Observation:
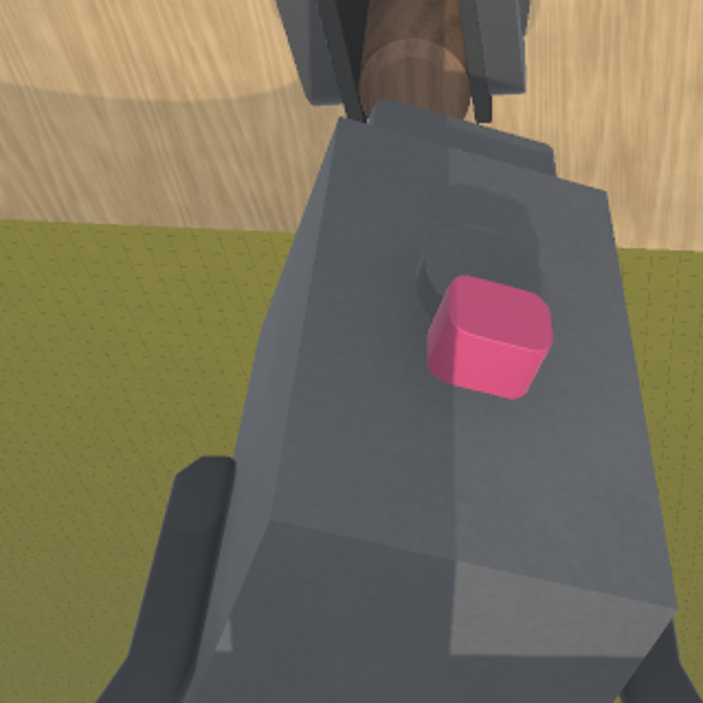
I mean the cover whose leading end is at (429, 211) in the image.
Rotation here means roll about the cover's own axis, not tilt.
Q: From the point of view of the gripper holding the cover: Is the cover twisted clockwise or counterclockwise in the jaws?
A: clockwise
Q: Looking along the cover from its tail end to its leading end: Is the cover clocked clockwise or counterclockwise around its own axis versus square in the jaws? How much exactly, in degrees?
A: clockwise, 18 deg
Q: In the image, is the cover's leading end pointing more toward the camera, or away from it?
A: away
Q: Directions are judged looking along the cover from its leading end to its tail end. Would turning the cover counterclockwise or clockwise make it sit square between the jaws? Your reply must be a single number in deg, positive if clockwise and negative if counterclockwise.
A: 18
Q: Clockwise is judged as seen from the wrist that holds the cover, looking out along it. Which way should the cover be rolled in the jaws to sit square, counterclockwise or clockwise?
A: counterclockwise
